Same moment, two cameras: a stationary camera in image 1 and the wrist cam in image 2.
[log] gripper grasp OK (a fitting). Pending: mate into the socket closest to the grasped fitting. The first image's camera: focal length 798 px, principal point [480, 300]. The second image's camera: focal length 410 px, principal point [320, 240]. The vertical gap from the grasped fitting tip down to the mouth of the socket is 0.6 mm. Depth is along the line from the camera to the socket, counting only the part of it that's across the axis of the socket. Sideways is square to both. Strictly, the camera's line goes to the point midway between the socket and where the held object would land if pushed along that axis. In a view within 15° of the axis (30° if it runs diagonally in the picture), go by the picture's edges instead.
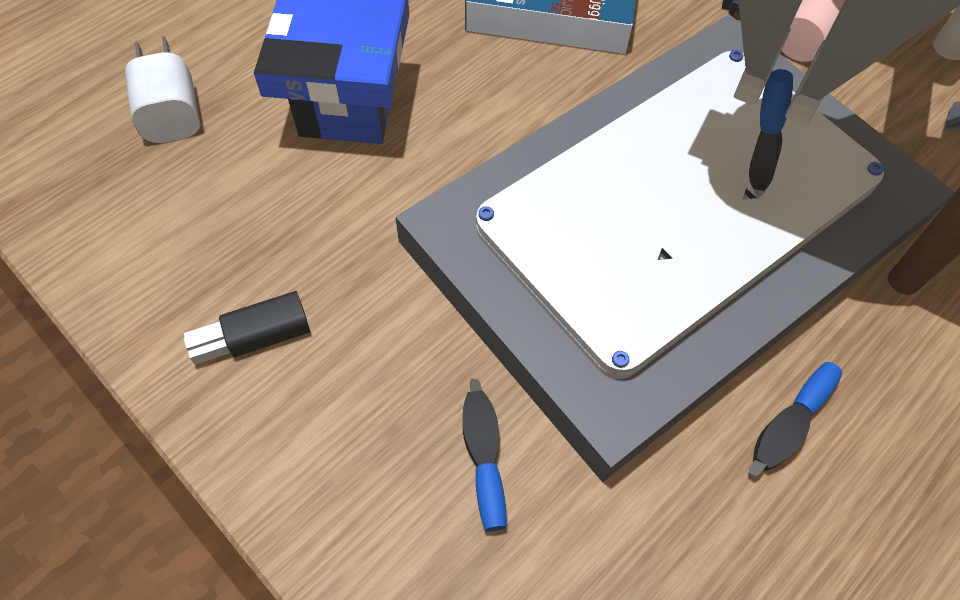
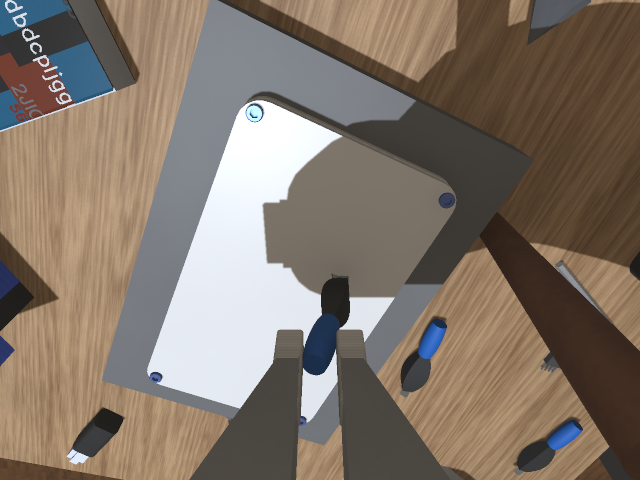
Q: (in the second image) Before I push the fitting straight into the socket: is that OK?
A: Not yet. Tilt the fitting's back end 11.9° to the right and 7.1° further from the camera, pivoting on its tip. Twist it 30.1° clockwise, as seen from its back end. Shift the fitting 3.6 mm to the left and 0.9 mm further from the camera. Then slide it straight in.
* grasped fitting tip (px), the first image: [758, 195]
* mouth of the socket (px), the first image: [748, 195]
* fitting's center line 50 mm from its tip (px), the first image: [777, 95]
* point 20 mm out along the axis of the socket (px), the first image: [764, 165]
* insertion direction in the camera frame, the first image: [-0.01, 0.47, 0.88]
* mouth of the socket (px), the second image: [336, 279]
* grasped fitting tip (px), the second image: [344, 277]
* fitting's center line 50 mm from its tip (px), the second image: [320, 347]
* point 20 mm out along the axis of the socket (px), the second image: [338, 307]
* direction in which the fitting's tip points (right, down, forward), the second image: [0.22, -0.38, 0.90]
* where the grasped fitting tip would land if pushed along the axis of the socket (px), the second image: [344, 276]
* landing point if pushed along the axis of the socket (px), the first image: [757, 196]
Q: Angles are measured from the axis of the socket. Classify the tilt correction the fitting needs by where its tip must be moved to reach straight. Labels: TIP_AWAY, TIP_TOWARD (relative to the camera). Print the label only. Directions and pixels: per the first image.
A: TIP_AWAY
